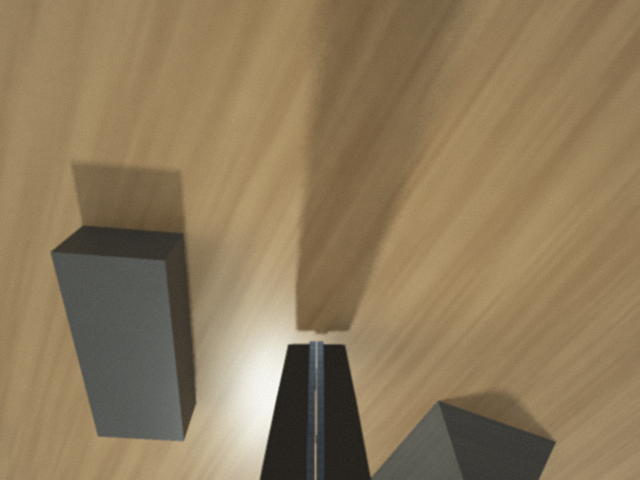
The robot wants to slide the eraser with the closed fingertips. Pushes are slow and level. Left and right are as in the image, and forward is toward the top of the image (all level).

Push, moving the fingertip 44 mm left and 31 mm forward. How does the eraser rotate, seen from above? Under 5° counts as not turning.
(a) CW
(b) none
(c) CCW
c

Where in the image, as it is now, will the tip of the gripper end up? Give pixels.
(107, 249)

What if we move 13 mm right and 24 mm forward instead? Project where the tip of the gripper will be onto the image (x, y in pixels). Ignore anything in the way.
(375, 276)

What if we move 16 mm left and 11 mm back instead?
(255, 390)
